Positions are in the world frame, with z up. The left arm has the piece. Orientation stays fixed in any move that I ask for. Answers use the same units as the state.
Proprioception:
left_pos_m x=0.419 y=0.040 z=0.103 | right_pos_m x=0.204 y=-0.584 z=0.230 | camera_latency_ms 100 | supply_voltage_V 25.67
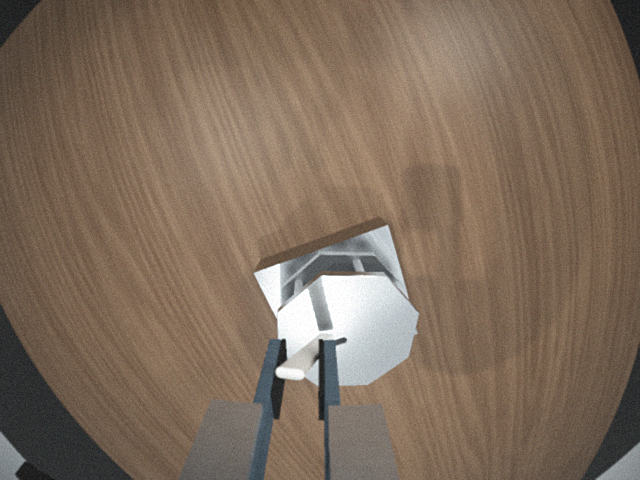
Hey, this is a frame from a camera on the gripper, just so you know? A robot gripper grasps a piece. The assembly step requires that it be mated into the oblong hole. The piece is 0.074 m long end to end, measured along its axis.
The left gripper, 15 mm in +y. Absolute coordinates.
x=0.419 y=0.055 z=0.103
